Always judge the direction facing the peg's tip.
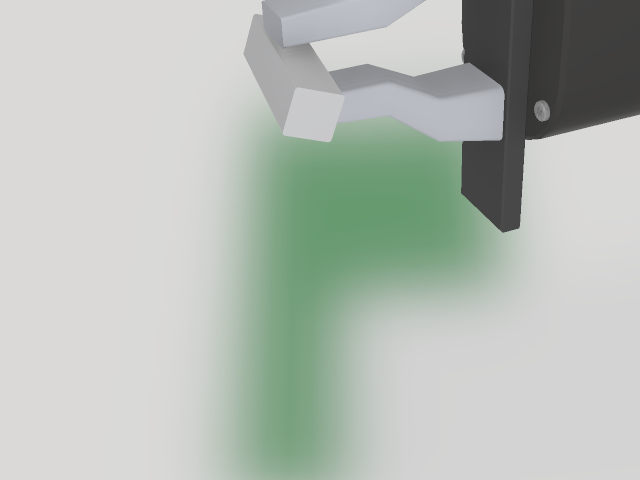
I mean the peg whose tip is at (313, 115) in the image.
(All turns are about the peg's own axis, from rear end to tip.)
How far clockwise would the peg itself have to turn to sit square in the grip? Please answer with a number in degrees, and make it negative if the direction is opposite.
-19.6
